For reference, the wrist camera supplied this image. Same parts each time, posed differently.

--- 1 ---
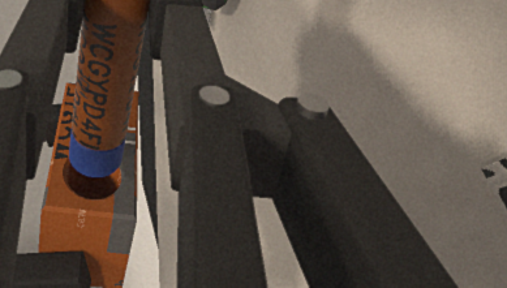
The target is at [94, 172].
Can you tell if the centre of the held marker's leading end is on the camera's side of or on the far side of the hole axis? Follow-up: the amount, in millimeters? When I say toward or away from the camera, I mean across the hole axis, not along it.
Camera's side, 0.3 mm
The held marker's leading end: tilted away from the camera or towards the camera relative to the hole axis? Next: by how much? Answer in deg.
0°
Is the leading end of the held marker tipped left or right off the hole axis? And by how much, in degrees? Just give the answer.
0°
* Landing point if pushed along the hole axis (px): [93, 173]
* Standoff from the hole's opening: 7.7 mm

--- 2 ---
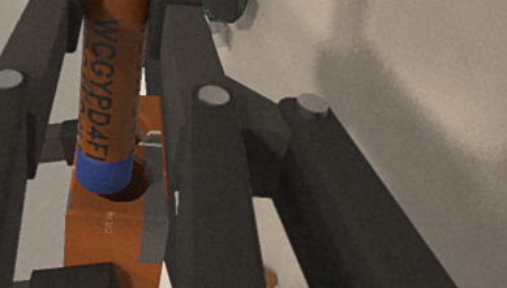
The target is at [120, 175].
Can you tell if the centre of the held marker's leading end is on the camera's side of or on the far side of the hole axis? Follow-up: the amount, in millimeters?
Camera's side, 0.8 mm
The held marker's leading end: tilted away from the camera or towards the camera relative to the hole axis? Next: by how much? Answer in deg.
Towards, 1°
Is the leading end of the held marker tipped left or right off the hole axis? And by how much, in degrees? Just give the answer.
0°
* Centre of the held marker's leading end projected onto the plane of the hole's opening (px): [103, 175]
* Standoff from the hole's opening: 0.3 mm

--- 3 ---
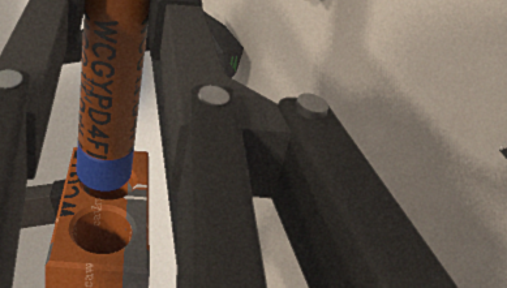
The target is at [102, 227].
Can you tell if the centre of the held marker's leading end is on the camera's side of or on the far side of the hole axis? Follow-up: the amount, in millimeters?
Far side, 5.5 mm
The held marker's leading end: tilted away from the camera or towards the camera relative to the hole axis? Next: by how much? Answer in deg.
Away, 9°
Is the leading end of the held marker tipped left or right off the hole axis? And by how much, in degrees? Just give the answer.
Left, 2°
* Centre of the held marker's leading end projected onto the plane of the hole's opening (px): [102, 214]
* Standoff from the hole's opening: 15.6 mm

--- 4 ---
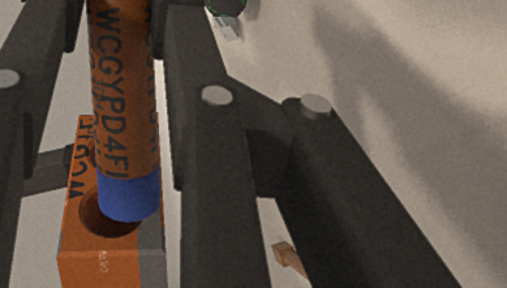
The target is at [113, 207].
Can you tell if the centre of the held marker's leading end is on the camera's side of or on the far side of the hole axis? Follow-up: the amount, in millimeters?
Camera's side, 5.2 mm
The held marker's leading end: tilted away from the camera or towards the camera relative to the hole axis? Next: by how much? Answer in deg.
Towards, 15°
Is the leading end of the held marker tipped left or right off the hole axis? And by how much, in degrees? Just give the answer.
Left, 2°
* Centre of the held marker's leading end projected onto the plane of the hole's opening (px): [131, 220]
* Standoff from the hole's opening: 6.1 mm

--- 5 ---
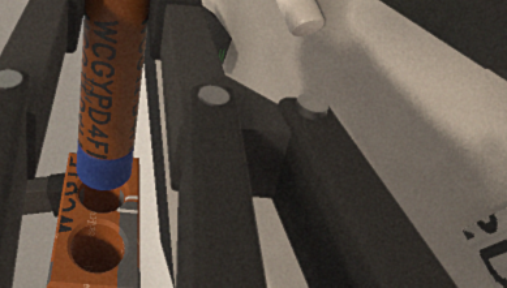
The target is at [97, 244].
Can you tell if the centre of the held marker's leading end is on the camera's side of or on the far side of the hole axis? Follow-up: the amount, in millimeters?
Far side, 0.1 mm
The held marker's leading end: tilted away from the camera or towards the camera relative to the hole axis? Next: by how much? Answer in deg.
0°
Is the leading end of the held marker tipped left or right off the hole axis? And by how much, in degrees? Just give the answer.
0°
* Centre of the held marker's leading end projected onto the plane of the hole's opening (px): [98, 244]
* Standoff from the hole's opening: 32.4 mm

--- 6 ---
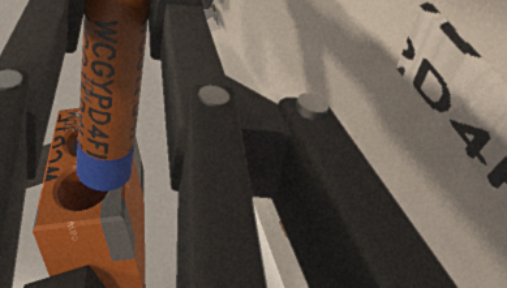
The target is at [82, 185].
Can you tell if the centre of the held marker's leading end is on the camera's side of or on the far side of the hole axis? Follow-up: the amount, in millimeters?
Camera's side, 10.2 mm
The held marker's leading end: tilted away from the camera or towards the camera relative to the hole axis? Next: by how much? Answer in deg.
Away, 4°
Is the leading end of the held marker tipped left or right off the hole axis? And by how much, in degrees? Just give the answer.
Left, 15°
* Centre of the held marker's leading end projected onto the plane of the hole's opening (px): [112, 200]
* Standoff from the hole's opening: 12.4 mm
